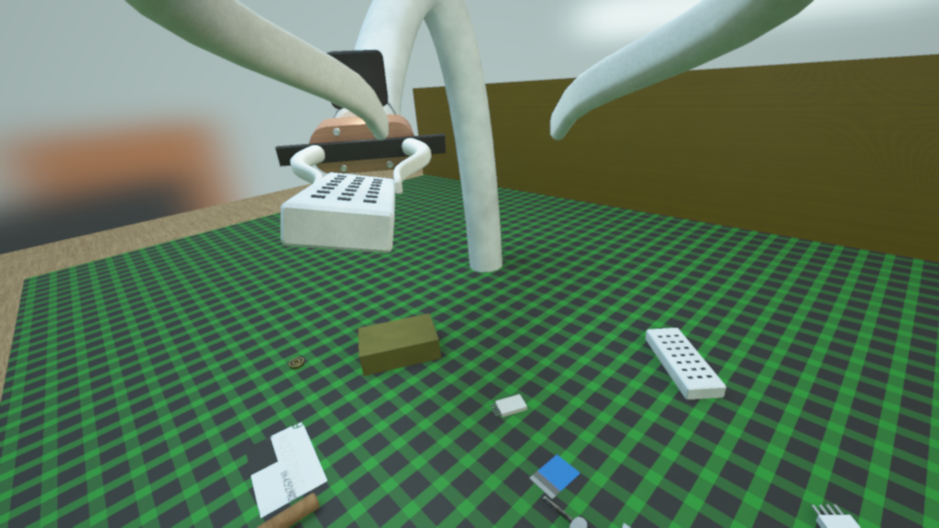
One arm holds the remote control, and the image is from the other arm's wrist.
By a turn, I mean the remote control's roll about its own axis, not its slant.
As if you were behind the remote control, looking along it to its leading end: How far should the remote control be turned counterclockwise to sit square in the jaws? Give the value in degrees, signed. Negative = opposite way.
-11.0
